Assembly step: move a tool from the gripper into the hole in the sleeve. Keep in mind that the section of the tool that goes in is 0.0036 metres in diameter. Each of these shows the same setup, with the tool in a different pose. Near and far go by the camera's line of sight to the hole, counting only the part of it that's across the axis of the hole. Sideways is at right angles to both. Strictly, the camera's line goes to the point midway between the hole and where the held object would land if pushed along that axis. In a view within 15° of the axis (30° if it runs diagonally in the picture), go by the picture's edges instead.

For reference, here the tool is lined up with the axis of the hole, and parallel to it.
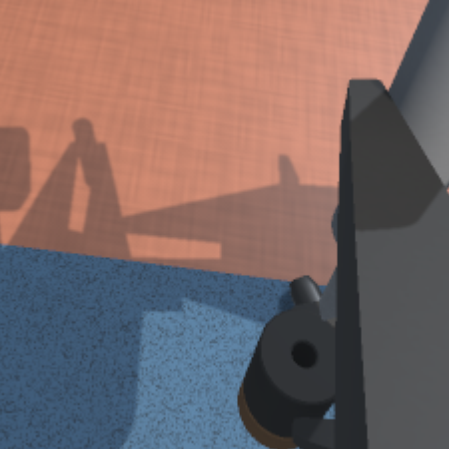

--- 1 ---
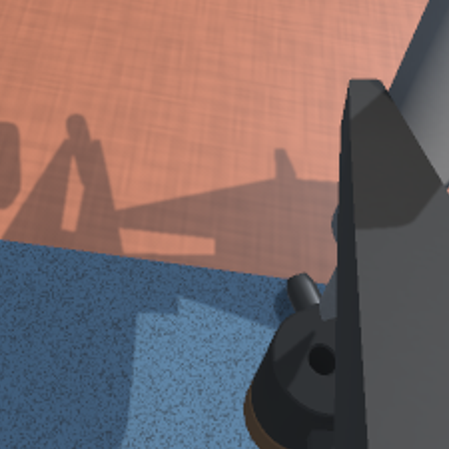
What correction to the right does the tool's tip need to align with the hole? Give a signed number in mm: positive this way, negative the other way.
+3.1
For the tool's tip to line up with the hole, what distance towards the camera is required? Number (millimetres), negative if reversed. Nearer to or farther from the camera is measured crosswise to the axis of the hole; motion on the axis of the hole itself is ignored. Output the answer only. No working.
+5.1
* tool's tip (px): (323, 319)
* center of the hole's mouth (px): (322, 359)

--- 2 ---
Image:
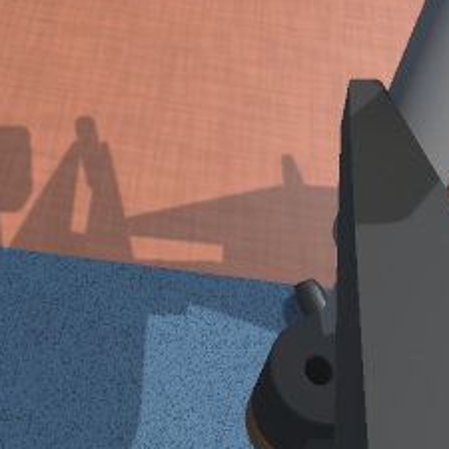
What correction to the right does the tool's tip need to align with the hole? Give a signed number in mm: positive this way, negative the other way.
+1.9
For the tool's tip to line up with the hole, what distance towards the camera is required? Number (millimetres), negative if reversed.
+2.5
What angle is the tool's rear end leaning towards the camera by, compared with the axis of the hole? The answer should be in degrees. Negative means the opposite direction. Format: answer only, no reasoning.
-2
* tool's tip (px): (324, 333)
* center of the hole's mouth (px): (318, 370)

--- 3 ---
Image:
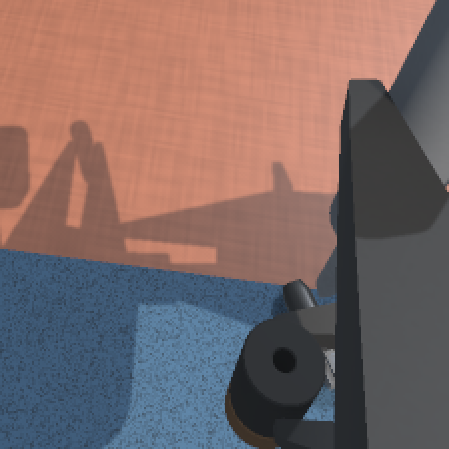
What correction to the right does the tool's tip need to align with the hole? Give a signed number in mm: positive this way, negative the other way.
-0.6
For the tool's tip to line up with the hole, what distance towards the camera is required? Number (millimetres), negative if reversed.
+1.0
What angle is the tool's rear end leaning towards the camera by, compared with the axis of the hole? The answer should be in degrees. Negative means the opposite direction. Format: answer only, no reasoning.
+3
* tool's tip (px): (320, 296)
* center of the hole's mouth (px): (284, 360)
